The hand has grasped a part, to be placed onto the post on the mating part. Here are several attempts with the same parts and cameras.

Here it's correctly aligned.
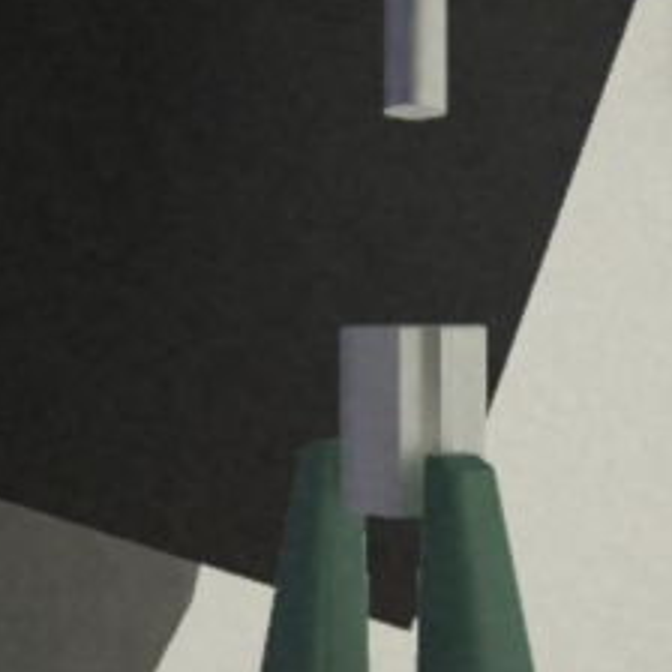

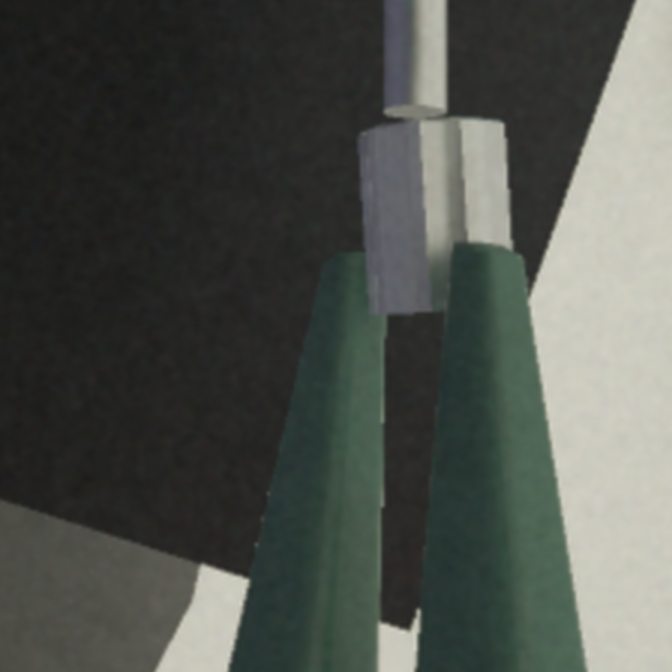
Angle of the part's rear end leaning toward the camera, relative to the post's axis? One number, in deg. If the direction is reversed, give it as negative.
-2
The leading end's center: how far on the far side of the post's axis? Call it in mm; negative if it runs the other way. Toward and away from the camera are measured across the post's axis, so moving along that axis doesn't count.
-0.4
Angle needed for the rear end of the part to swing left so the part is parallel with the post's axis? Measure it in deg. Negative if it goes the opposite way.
+4
